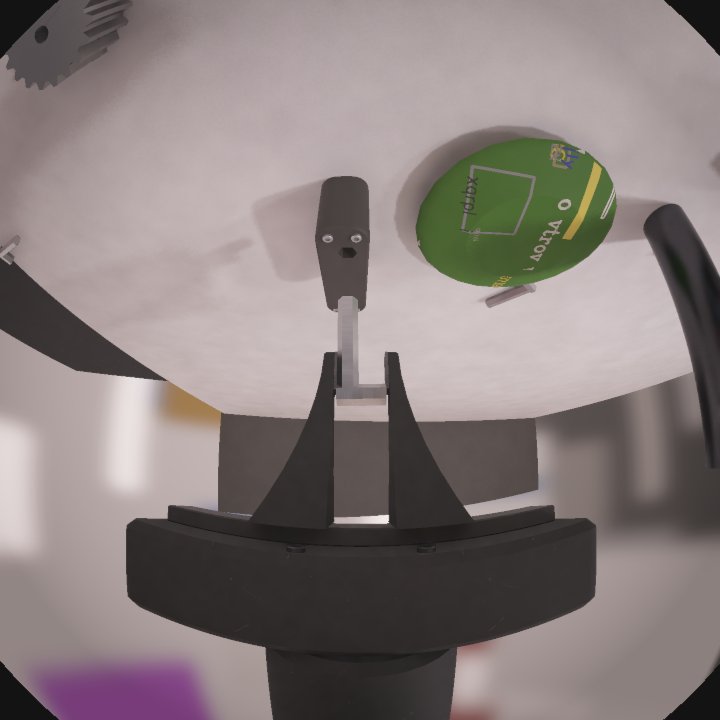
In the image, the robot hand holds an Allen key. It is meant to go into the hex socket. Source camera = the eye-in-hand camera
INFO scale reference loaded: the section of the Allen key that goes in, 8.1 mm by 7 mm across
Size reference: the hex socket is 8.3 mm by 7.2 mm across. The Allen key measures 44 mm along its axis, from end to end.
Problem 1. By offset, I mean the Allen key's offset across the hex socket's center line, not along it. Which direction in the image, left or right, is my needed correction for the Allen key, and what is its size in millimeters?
Left, 0.7 mm

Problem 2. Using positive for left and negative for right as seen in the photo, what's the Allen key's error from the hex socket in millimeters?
-0.7 mm

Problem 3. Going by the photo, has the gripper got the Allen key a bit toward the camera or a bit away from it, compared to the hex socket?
A bit away from the camera, 6.6 mm.

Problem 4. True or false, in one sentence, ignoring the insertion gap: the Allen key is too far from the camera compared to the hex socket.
True, it is too far from the camera.

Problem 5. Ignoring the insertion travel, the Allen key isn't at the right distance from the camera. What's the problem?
It's too far from the camera.
